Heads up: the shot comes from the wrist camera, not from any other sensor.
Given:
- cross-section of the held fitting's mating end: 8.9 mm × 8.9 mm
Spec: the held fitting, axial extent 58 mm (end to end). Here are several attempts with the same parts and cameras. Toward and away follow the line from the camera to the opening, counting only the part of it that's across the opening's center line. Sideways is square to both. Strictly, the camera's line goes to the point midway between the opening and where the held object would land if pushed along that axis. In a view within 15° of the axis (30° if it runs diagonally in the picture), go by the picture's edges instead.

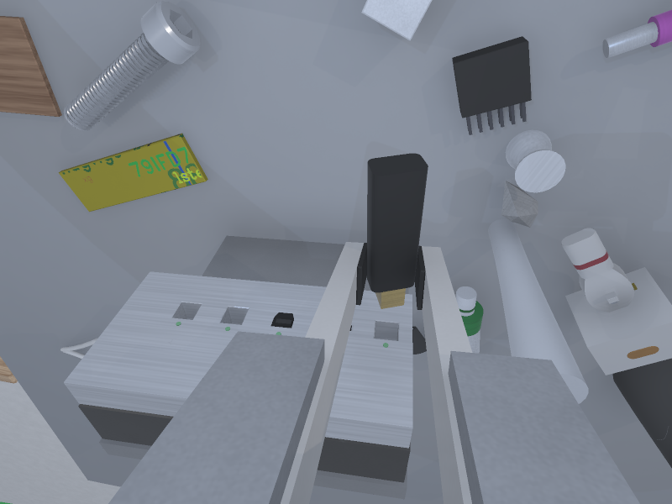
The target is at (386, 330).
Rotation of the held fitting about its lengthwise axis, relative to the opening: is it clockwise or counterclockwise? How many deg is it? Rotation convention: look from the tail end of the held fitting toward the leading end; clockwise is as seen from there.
counterclockwise, 19 degrees

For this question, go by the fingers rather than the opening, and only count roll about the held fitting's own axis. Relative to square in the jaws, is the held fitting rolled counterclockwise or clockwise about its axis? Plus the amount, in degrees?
counterclockwise, 19 degrees

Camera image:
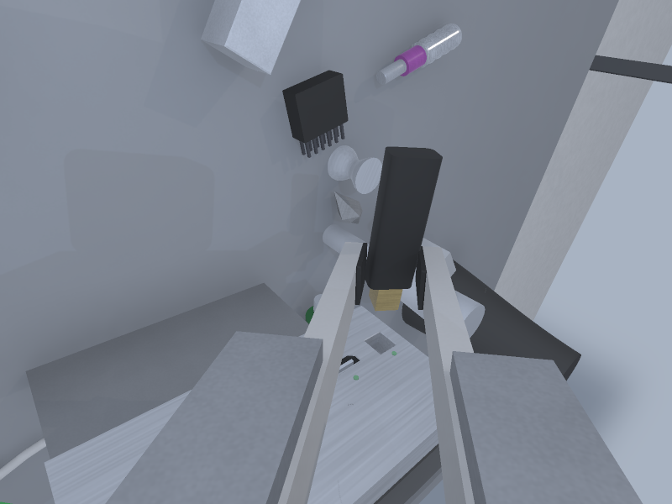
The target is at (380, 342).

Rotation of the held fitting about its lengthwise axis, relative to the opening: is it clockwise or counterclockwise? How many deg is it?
clockwise, 30 degrees

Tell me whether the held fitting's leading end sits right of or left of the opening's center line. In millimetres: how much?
left, 2.1 mm

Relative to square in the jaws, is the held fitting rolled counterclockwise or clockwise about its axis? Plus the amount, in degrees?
counterclockwise, 19 degrees

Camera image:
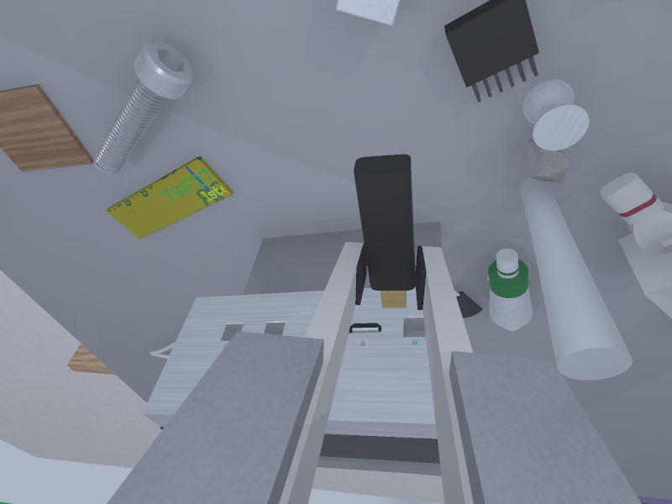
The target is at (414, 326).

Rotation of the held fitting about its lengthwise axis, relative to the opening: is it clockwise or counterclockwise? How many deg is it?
0 degrees

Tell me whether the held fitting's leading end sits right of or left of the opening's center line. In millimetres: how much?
left, 5.4 mm

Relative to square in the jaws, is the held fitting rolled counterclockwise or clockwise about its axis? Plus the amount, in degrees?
0 degrees

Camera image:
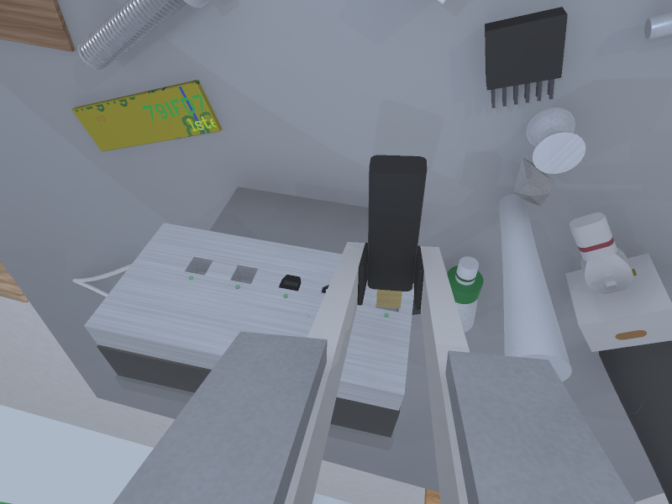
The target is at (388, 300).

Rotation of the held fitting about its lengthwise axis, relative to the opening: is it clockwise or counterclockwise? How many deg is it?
counterclockwise, 4 degrees

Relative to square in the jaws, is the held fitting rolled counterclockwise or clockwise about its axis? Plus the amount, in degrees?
0 degrees

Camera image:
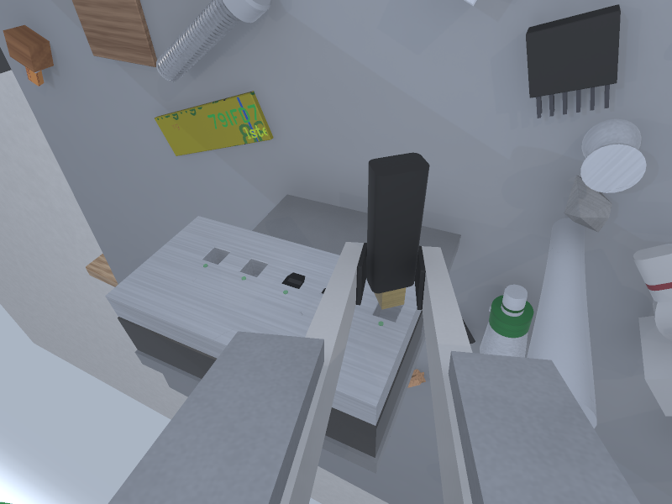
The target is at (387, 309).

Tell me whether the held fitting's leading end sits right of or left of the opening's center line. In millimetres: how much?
right, 0.1 mm

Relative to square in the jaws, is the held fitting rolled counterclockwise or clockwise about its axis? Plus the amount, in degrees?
counterclockwise, 23 degrees

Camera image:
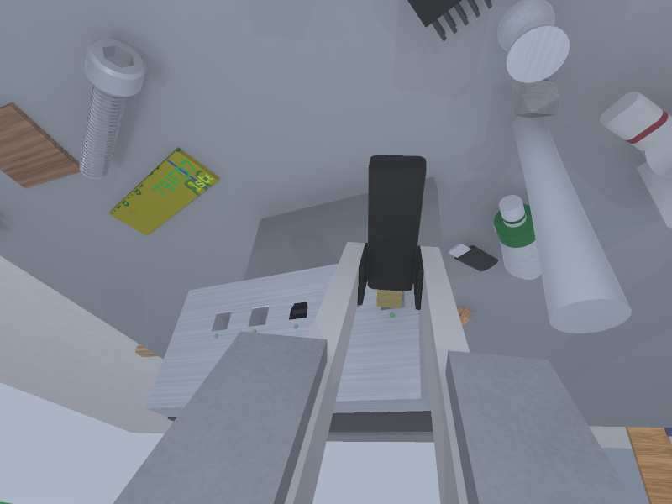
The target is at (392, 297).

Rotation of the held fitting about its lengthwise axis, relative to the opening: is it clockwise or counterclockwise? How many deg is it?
0 degrees

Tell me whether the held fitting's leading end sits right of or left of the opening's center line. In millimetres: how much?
left, 1.3 mm

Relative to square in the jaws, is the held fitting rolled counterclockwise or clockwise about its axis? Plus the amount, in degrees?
0 degrees

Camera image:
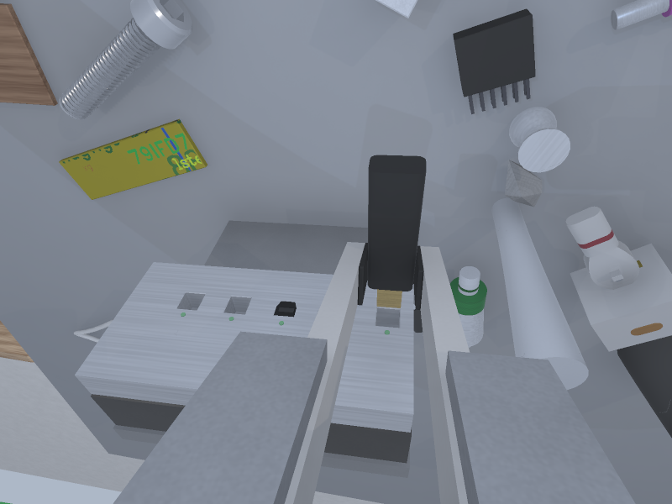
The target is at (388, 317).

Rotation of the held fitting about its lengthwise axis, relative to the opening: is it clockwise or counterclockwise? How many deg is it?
0 degrees

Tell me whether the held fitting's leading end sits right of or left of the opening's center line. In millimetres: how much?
0.0 mm

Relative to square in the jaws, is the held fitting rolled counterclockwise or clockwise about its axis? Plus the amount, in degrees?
0 degrees

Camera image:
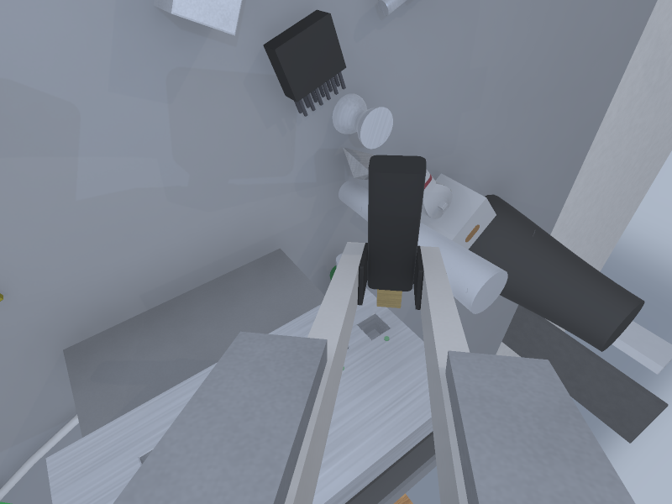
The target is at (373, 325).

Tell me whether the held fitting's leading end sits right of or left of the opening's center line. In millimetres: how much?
right, 5.4 mm

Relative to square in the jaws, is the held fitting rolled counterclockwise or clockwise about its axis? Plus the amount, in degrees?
0 degrees
